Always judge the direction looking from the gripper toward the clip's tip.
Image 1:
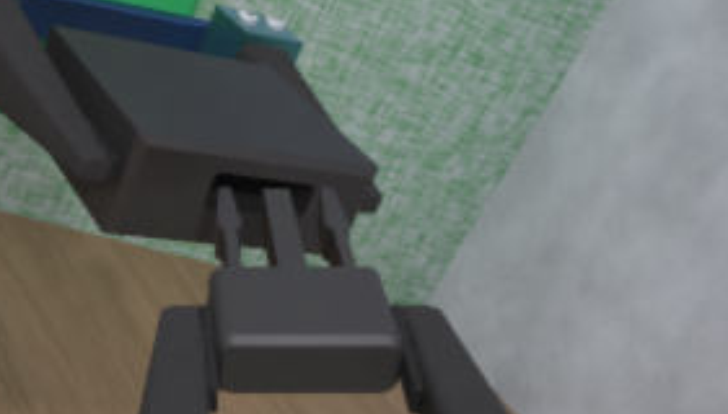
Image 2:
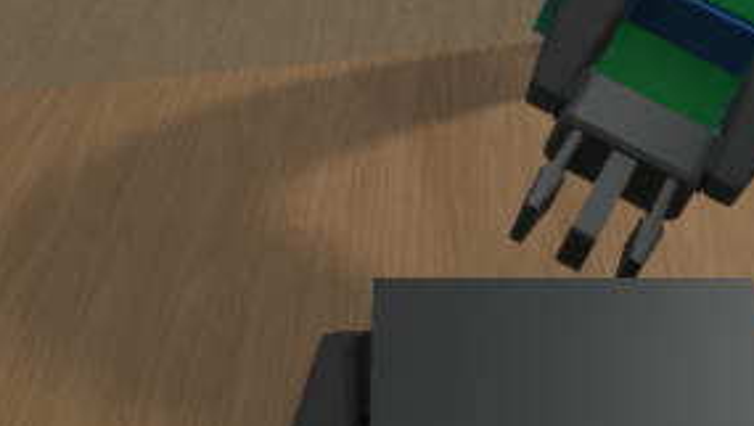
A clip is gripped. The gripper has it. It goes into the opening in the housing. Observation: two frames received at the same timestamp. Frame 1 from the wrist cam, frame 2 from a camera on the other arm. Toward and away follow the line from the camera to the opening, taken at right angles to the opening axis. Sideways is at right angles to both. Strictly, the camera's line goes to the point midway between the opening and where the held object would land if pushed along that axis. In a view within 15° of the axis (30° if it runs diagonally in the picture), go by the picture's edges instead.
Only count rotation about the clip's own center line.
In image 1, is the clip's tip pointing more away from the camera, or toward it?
away
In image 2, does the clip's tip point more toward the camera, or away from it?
toward
